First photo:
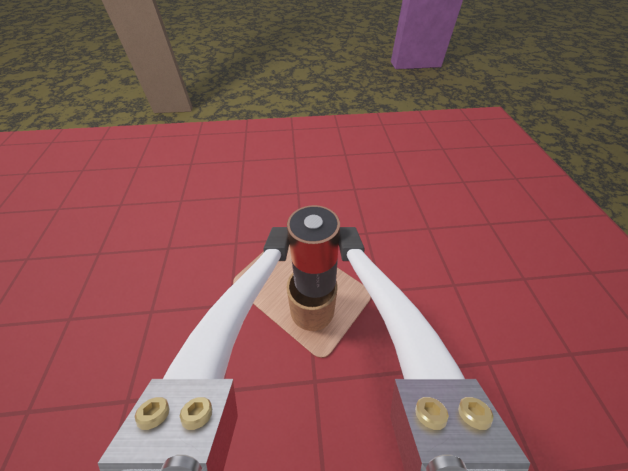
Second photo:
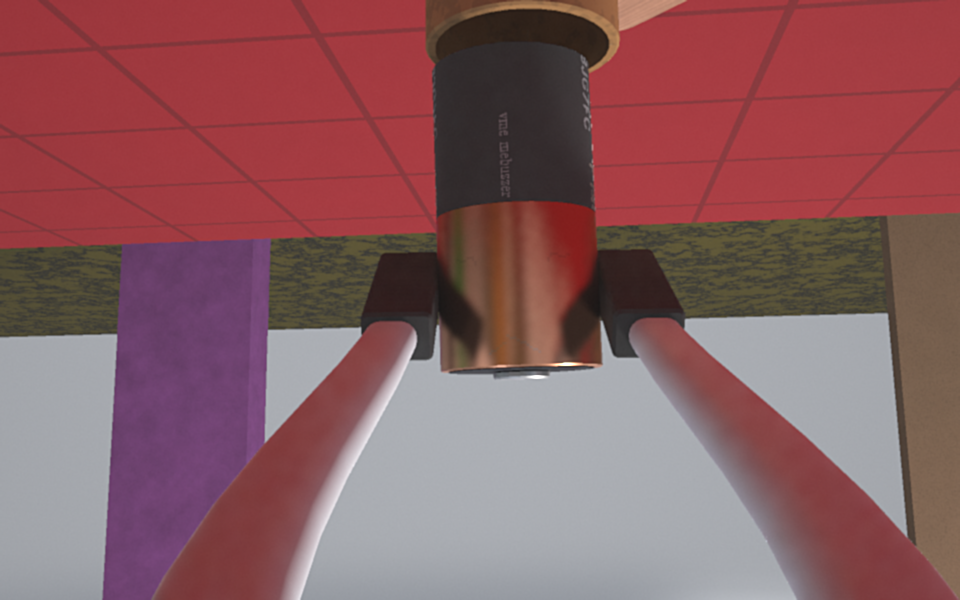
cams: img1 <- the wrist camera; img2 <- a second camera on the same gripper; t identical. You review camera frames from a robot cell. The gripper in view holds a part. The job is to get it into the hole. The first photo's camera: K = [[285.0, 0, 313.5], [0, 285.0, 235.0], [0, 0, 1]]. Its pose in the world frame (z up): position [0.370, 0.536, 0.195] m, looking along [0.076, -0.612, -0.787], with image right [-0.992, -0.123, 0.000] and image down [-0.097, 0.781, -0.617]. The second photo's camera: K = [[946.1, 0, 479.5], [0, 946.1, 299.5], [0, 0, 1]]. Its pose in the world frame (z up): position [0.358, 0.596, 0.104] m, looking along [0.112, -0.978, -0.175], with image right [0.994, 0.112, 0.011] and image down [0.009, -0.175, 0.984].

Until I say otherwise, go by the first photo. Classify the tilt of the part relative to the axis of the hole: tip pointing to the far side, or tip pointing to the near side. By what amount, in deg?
4° to the near side
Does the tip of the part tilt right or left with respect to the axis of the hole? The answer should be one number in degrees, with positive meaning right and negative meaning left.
1
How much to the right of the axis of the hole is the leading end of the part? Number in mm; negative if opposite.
2
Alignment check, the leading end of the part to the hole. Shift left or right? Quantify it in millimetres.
2 mm left
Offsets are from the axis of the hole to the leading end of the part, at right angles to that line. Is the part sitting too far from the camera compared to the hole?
Yes
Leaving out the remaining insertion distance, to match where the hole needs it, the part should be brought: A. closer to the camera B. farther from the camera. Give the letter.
A
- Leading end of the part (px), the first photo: (315, 279)
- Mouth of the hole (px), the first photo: (312, 285)
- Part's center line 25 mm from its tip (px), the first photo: (314, 254)
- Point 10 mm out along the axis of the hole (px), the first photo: (312, 277)
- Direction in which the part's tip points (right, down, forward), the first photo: [0.02, 0.66, 0.75]
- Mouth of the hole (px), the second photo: (522, 49)
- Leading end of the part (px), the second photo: (509, 69)
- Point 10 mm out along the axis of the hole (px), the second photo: (523, 108)
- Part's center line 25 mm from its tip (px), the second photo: (515, 217)
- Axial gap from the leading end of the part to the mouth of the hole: 2 mm
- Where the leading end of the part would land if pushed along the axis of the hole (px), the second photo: (509, 58)
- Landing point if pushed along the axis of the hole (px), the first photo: (315, 280)
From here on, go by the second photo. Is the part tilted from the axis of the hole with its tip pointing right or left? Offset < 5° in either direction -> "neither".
neither
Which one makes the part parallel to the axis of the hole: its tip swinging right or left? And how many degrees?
1° right
